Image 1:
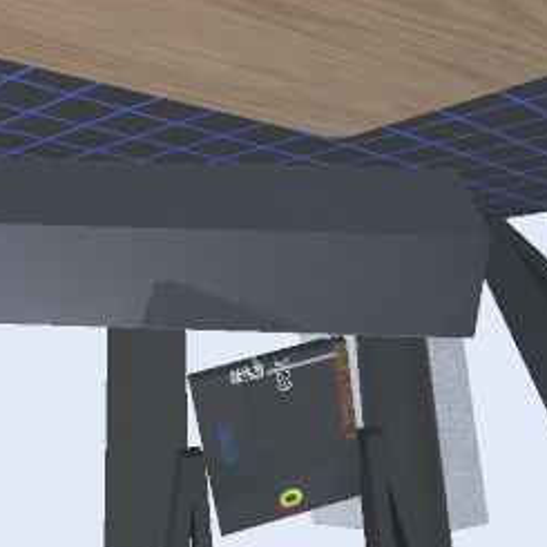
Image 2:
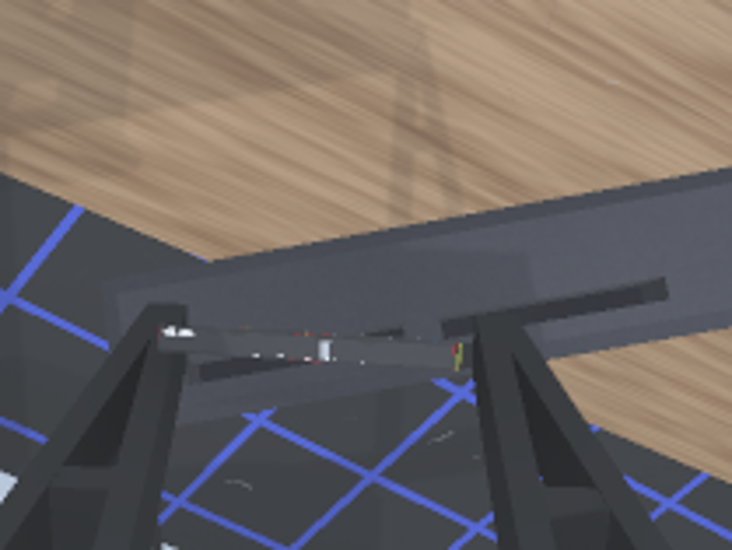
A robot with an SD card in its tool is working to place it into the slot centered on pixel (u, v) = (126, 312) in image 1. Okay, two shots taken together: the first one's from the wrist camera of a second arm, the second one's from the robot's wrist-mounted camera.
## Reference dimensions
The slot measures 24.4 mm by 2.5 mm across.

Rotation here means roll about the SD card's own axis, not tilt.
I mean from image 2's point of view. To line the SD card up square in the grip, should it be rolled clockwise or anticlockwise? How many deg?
anticlockwise, 2 deg
